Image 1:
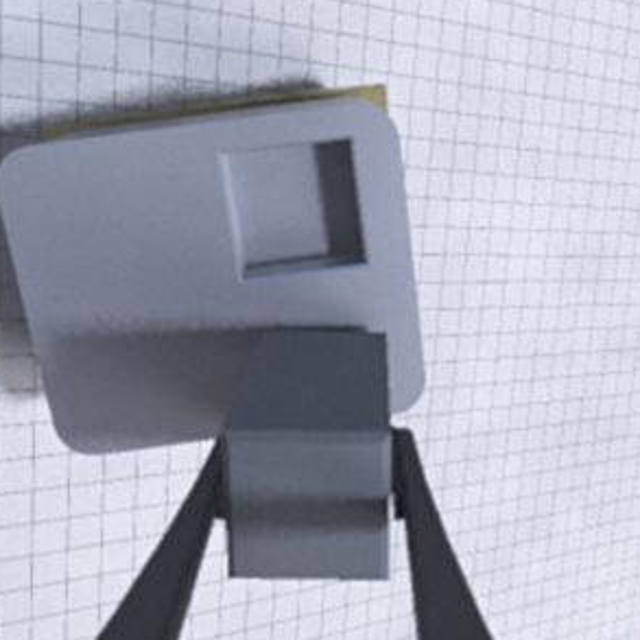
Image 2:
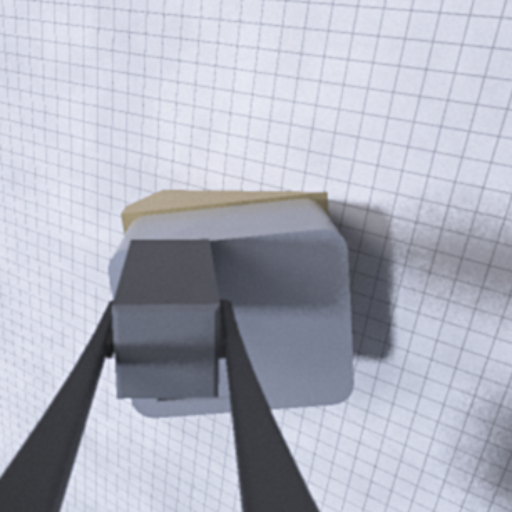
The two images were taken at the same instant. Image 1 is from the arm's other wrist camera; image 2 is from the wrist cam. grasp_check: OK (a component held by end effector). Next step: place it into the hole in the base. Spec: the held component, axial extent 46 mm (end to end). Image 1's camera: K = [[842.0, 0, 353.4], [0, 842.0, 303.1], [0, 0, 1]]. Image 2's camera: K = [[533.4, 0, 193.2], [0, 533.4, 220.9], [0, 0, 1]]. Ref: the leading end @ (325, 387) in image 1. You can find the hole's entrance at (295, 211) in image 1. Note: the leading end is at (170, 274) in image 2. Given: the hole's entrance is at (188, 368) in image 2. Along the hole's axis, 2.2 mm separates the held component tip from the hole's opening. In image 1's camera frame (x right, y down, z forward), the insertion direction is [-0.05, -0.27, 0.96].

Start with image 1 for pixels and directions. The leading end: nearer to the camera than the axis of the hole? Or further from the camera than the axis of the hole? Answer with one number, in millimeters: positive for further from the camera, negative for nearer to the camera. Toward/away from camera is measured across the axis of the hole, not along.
33.1
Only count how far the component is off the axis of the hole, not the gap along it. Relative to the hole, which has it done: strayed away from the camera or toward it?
away
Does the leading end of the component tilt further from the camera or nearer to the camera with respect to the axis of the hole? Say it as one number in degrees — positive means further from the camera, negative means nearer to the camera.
0
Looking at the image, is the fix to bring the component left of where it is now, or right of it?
The fix is to bring it left.
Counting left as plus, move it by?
5.3 mm
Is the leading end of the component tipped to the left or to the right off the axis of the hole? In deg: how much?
Right, 4°
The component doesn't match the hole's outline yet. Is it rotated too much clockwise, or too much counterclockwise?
It's rotated too much clockwise.
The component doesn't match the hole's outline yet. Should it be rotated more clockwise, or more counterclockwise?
It should be rotated more counterclockwise.
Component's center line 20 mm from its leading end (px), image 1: (318, 431)
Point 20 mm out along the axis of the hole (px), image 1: (293, 231)
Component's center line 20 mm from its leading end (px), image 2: (169, 303)
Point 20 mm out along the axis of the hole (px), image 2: (184, 407)
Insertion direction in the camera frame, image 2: [0.05, -0.28, 0.96]
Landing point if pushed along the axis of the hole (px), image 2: (171, 271)
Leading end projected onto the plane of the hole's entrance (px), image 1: (325, 382)
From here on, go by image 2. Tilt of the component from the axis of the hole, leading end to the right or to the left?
Left
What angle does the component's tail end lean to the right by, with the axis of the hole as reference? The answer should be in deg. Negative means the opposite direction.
4
